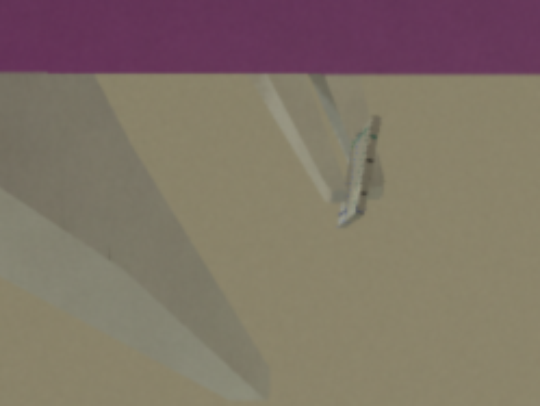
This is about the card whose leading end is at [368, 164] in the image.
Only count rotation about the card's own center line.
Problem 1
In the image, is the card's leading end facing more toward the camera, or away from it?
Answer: toward

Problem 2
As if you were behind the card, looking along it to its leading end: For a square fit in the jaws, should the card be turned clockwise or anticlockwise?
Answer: clockwise

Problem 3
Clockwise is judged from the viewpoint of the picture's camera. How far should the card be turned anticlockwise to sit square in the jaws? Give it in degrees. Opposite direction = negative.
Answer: +19
